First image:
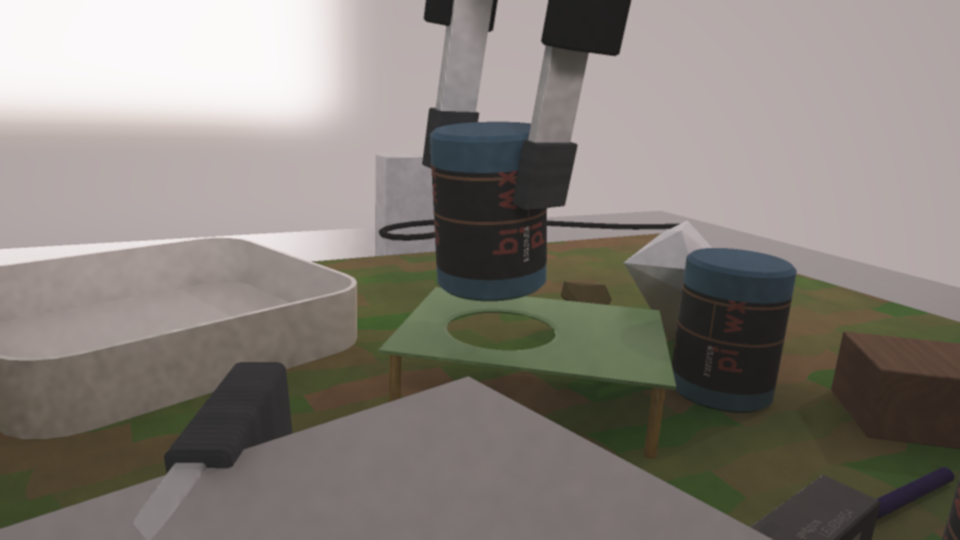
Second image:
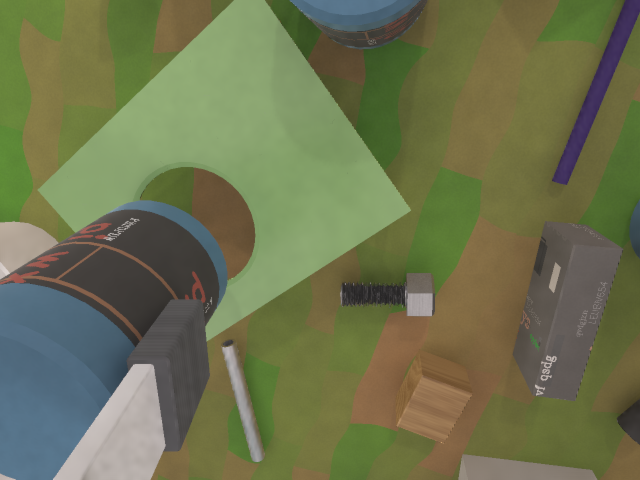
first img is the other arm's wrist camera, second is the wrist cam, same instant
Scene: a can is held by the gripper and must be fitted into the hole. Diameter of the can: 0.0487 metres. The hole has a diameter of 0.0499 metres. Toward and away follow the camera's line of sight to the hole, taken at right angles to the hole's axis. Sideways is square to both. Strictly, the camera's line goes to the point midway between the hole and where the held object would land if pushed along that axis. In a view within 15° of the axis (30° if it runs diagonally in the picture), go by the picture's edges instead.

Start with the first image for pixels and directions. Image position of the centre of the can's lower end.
(491, 282)
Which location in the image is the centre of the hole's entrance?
(501, 327)
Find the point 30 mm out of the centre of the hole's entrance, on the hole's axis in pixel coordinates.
(505, 264)
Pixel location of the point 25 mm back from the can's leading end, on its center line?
(490, 228)
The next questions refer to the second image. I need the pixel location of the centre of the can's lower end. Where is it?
(163, 263)
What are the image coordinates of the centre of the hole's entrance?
(194, 230)
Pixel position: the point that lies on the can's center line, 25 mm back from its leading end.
(123, 302)
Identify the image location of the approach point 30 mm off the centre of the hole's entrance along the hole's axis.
(155, 257)
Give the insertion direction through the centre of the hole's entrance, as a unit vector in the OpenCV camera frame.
[0.15, -0.33, 0.93]
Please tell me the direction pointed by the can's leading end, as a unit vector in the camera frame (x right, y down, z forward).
[0.14, -0.42, 0.90]
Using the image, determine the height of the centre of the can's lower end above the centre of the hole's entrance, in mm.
22.1
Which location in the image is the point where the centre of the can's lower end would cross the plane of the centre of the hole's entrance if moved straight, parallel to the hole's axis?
(190, 242)
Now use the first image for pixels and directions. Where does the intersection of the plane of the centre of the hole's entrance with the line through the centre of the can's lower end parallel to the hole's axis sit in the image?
(489, 328)
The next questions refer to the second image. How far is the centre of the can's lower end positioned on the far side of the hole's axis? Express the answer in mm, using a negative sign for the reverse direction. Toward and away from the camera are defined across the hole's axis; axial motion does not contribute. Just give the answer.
5.0
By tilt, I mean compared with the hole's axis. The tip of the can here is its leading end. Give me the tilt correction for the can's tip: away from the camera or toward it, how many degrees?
Away from the camera, 3°
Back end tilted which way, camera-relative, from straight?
Away from the camera.
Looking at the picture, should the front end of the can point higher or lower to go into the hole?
lower
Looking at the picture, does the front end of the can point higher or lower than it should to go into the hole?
higher
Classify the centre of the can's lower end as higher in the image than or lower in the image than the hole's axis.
lower
